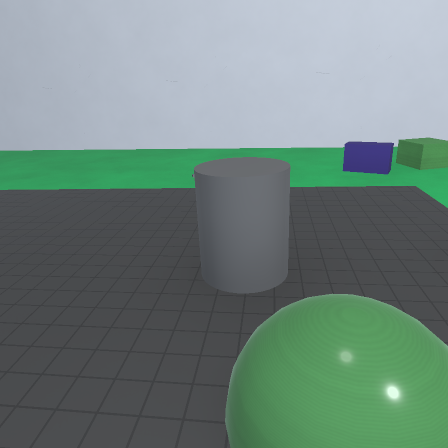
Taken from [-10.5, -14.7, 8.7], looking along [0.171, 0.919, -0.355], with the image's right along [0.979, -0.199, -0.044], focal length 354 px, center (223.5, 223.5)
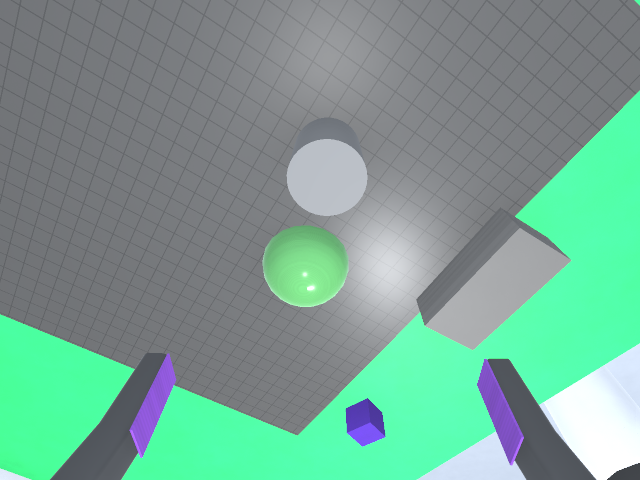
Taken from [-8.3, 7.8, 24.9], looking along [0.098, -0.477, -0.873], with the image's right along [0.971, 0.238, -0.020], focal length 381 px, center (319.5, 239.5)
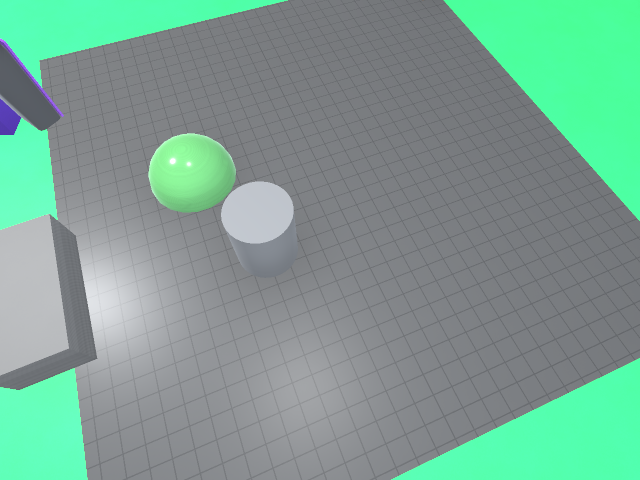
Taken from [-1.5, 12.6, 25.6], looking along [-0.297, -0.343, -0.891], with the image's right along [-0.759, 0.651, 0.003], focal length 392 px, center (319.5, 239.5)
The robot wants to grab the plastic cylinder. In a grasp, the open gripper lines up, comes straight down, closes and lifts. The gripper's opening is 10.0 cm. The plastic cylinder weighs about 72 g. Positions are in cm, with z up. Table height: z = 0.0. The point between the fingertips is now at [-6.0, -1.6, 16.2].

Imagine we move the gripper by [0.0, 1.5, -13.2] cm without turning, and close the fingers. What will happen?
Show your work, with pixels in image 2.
Open fingertips: [251, 181] and [415, 183]
Their height above the table: 3.0 cm
Way in: clear.
The fingers overlap it by 2.3 cm from their tips.
Width at the pads: 4.2 cm
Once gripped, the pads press on it about 10° from head-on.
Weight: about 72 g
Center of mass: [327, 163], 1.0 cm horizontally from the middle of where it's gripped
The pads can hold that.
Answer: It's held firmly, and lifts cleanly.

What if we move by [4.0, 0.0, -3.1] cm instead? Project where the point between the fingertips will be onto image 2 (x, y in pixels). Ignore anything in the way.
[422, 328]

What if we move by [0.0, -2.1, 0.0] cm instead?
[311, 409]

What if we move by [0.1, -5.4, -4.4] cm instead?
[300, 375]

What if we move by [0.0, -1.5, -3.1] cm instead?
[317, 336]

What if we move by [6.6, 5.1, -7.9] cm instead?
[492, 185]

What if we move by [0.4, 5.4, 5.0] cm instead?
[443, 390]

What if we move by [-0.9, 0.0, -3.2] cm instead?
[303, 301]
